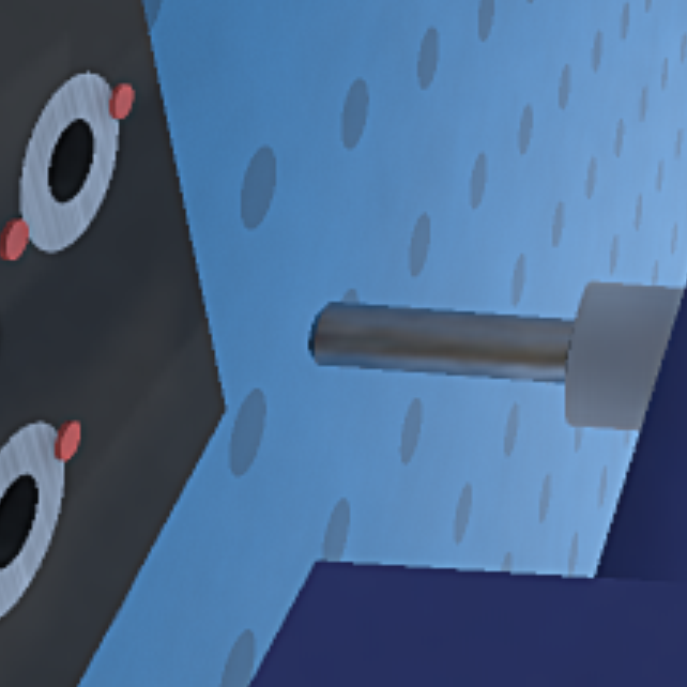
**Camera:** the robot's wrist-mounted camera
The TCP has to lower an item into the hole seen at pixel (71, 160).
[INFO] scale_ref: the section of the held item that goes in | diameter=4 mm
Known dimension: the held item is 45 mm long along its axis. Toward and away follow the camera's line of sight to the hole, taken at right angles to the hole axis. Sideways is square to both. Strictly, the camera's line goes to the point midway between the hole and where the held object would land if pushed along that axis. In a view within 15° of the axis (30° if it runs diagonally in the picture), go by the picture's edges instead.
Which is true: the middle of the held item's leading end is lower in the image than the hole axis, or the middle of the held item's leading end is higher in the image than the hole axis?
lower
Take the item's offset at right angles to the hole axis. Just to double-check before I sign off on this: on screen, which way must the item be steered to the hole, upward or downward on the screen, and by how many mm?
Upward, 9.1 mm
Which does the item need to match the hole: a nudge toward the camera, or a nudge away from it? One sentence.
It needs a nudge toward the camera.
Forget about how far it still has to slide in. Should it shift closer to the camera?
Yes
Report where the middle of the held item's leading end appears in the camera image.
[317, 332]
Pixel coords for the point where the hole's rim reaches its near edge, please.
[49, 157]
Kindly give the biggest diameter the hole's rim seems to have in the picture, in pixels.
87
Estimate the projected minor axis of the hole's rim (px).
41
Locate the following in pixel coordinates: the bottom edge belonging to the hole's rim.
[60, 203]
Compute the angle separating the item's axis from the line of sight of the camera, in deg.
71
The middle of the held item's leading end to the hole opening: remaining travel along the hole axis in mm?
7.4 mm
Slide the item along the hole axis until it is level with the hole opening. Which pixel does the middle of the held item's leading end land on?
[208, 326]
